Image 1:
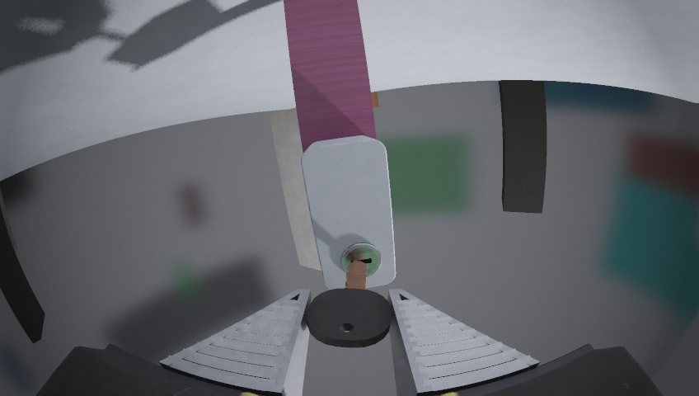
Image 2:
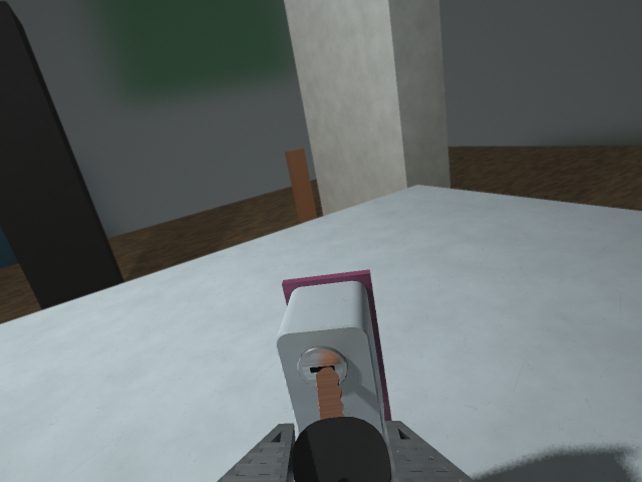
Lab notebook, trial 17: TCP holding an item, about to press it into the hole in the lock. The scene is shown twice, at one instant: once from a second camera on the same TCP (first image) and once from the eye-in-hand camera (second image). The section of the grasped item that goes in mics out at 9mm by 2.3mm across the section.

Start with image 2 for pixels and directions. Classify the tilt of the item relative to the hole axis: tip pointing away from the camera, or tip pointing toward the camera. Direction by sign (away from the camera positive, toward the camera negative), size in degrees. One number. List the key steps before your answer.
If it were straight, the item would be seen about 40° from end-on
It's seen about 42° from end-on
Its back end leans 42 - 40 = 2° away from the camera, so its tip points toward the camera
Final answer: -2
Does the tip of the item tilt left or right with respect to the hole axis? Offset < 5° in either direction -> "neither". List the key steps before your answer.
Tip at (327, 369)
30 mm back along its center line: (338, 441)
If it were straight, that would be at (319, 438)
The difference has a component of 18.4 px right
At about 3.41 px/mm, that's 18.4 / 3.41 = 5.4 mm
Its back end leans asin(5.4 / 30) = 10° that way, so its tip points left
Final answer: left
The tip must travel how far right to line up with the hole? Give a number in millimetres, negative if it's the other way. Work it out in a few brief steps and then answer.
Tip at (327, 369), hole at (322, 369)
Gap along the axis ≈ 0.4 mm
Pushed straight in, it lands at (327, 368)
Its miss has a component of 5.1 px right
Scale that way ≈ 2.71 px/mm
Offset = 5.1 / 2.71 = 1.9 mm
Final answer: -1.9
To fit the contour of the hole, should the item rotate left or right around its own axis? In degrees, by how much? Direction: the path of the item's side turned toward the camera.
7° left
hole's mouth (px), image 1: (361, 262)
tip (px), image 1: (357, 263)
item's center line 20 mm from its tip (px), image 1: (353, 287)
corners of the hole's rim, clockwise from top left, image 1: (351, 261), (371, 258), (371, 262), (351, 265)
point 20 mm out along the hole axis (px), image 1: (367, 288)
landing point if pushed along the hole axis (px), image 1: (357, 262)
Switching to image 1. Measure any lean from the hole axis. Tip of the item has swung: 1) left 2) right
2
